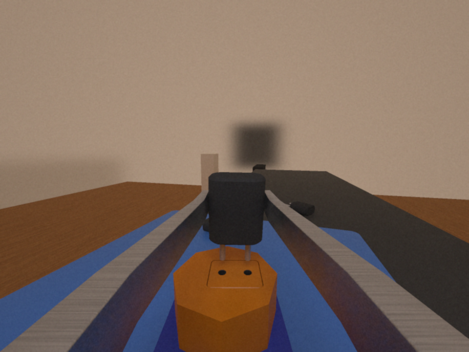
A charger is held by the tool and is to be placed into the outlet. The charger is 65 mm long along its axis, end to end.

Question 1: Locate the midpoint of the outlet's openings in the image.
(234, 272)
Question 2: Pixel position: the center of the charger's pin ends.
(235, 259)
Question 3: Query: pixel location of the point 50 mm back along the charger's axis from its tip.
(236, 196)
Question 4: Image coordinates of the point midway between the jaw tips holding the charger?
(236, 199)
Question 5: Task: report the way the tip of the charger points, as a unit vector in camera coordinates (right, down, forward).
[-0.02, 0.97, 0.23]
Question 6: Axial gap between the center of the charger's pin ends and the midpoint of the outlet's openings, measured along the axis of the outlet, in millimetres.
7.9 mm
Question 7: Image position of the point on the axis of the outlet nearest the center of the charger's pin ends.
(234, 262)
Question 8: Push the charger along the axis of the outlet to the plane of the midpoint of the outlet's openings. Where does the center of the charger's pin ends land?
(235, 268)
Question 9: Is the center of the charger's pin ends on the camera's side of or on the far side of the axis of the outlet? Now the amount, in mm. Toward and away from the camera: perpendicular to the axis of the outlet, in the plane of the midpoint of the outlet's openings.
far side, 4.2 mm
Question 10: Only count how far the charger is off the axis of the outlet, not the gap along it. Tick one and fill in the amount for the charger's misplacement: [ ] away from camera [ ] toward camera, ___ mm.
Away from camera, 4.2 mm
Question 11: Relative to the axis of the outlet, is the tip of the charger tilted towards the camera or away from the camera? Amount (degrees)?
away, 5°
